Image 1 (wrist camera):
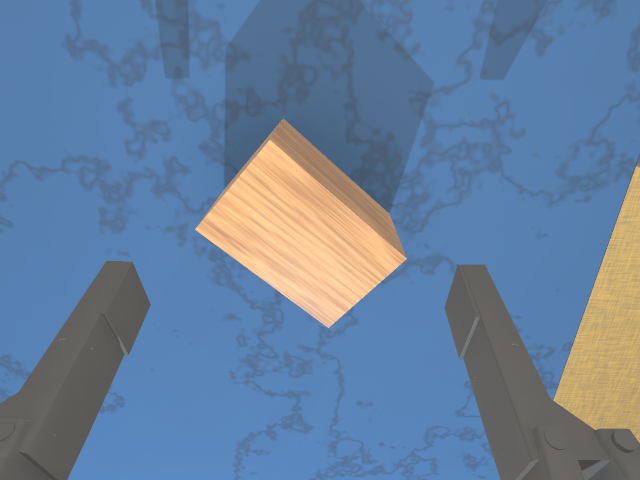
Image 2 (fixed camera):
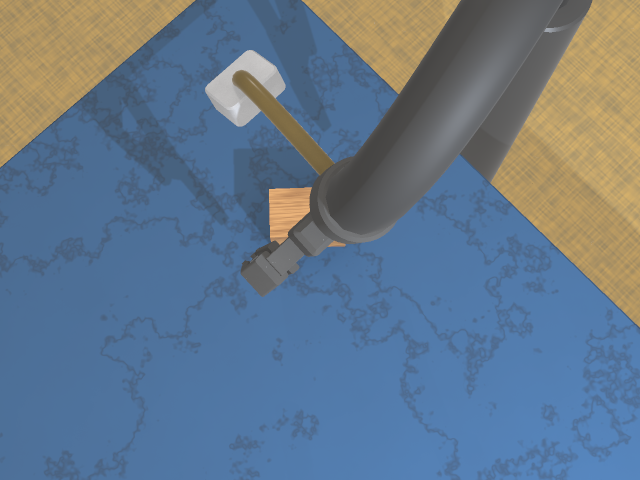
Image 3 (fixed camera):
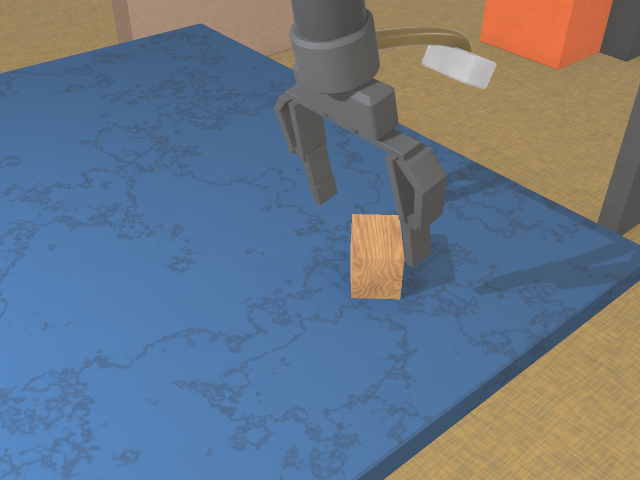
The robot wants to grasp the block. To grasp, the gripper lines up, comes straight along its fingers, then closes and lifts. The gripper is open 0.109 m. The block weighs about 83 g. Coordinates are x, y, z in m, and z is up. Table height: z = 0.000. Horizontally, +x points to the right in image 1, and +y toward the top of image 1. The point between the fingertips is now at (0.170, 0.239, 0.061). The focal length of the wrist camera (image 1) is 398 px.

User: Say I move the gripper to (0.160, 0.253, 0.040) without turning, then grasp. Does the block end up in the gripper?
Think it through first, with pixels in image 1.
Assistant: Open fingertips: (132, 224) and (414, 226)
Their height above the table: 0.040 m
Way in: clear.
The fingers overlap it by 0.010 m from their tips.
Width at the pads: 0.079 m
Once gripped, the pads press on it head-on.
Weight: about 83 g
Center of mass: (305, 220)
The pads can hold that.
Answer: Yes.

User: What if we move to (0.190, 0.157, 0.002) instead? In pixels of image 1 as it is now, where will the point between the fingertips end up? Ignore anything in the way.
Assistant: (341, 351)

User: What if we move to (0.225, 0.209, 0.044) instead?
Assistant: (431, 323)

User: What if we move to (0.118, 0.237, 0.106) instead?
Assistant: (77, 384)

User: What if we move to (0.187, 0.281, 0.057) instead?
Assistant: (347, 163)

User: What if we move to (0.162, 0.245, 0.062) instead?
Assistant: (273, 271)

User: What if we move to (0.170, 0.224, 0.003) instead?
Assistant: (304, 247)

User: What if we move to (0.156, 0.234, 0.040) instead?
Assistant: (264, 267)
